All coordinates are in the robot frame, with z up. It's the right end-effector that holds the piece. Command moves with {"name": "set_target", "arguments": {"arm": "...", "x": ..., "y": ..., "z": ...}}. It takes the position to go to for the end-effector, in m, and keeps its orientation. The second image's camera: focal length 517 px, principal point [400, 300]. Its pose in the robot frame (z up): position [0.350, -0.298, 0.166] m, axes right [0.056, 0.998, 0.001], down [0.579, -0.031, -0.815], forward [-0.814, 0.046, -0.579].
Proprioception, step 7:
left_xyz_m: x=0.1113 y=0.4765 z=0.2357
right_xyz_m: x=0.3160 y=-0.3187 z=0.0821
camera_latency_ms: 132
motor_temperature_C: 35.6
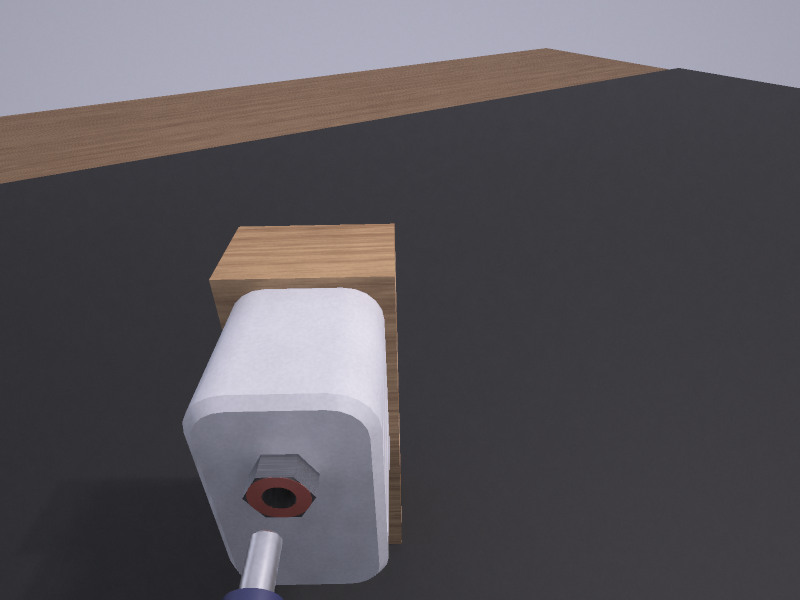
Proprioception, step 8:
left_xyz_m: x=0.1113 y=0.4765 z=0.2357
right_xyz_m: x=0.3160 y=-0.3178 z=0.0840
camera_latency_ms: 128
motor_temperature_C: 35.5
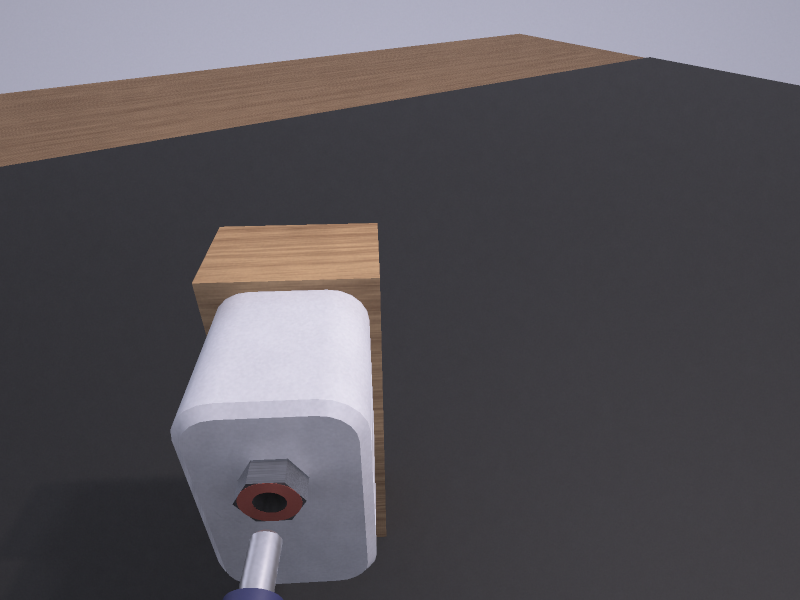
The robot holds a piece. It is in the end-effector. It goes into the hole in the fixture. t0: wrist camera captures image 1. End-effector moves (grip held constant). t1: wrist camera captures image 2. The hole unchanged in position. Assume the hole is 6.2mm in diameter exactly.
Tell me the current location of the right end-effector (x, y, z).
x=0.3160 y=-0.3178 z=0.0840
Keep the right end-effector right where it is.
{"name": "set_target", "arguments": {"arm": "right", "x": 0.3160, "y": -0.3178, "z": 0.0840}}
